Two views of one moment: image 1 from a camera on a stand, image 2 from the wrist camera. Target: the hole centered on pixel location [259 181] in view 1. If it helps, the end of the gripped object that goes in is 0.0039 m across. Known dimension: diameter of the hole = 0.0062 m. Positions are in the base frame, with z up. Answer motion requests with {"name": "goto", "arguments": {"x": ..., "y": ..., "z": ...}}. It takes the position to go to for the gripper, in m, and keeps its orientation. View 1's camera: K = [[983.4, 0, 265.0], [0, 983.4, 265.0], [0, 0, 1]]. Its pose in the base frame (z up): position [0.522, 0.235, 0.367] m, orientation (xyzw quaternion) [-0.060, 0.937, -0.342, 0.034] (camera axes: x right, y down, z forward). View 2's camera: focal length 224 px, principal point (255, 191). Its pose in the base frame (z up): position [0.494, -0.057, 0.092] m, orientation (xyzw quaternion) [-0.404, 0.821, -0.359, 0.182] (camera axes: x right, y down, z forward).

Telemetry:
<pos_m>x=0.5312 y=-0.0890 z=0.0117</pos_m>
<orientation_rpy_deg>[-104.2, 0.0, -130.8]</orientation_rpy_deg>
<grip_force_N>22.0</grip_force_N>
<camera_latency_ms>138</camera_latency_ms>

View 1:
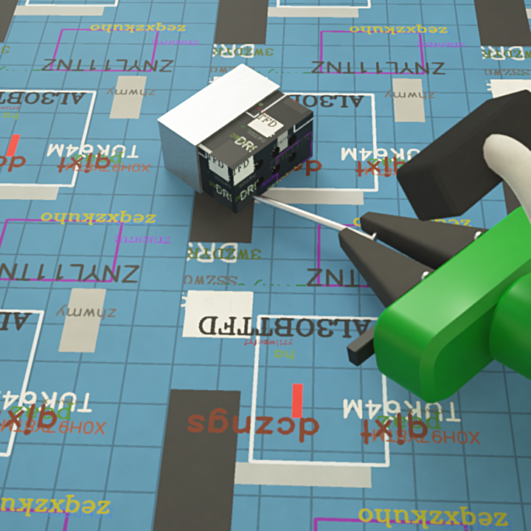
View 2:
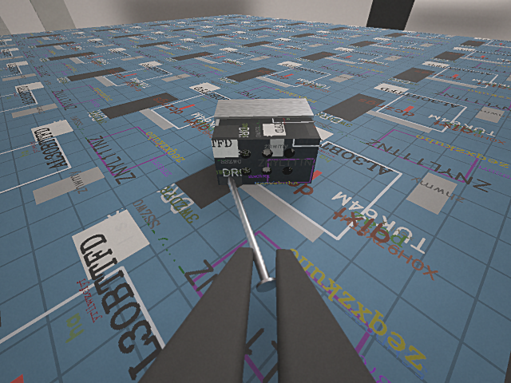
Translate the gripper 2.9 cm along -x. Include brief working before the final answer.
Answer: Now at x=0.5312 y=-0.0890 z=0.0117
Move by x=-0.0290 y=0.0000 z=0.0000
x: 0.5312 - 0.0290 = 0.5022
y: -0.0890 + 0.0000 = -0.0890
z: 0.0117 + 0.0000 = 0.0117
Final answer: {"name": "goto", "arguments": {"x": 0.5022, "y": -0.0890, "z": 0.0117}}

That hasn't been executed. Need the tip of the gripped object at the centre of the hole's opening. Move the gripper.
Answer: {"name": "goto", "arguments": {"x": 0.5285, "y": -0.0993, "z": 0.0114}}
